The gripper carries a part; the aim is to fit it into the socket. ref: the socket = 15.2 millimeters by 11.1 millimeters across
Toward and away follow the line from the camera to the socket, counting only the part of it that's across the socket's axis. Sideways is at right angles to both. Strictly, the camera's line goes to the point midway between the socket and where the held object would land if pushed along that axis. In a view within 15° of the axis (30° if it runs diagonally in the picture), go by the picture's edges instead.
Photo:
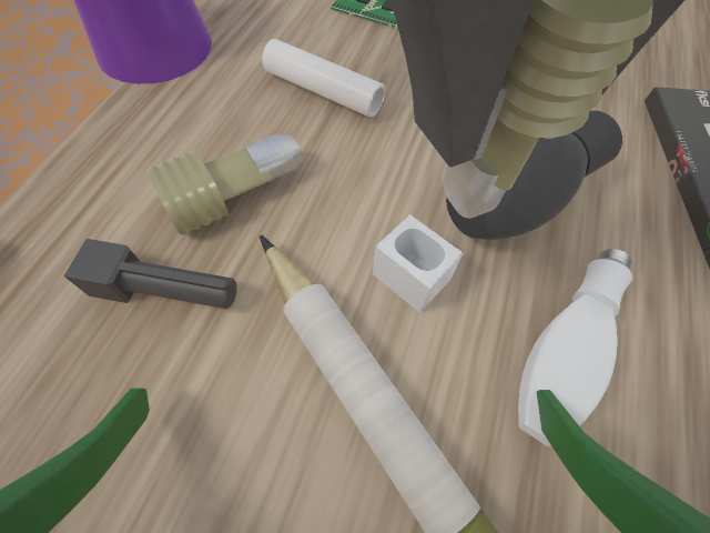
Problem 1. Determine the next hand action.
Roll the part 22 deg counterclockwise, as seen from its top. Shift the part 7.1 mm left. Then push it straight in.
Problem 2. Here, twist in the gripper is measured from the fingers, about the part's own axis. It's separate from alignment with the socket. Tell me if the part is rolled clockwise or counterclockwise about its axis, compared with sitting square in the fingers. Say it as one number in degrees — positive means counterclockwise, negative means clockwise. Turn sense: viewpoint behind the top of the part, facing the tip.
0
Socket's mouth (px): [419, 249]
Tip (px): [465, 200]
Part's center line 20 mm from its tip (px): [492, 137]
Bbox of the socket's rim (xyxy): [394, 228, 445, 270]
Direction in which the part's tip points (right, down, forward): [-0.03, 0.48, 0.88]
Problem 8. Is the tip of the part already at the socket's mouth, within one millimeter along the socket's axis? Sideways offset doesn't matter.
No
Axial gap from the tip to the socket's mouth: 26.3 mm
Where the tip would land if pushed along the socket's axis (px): [442, 256]
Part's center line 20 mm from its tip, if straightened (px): [490, 137]
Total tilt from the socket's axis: 1 deg
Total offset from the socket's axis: 7.1 mm
